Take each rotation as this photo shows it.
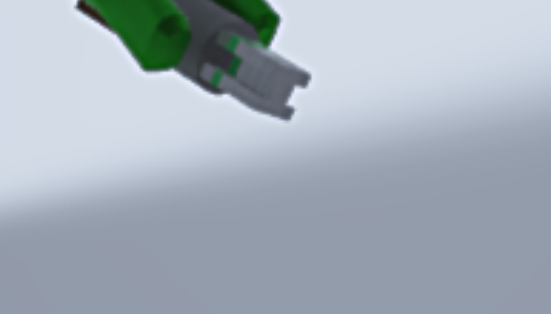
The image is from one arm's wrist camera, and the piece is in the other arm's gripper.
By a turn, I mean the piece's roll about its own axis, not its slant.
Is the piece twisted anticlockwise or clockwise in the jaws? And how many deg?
Clockwise, 17 degrees

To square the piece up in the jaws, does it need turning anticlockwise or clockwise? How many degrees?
Anticlockwise, 17 degrees
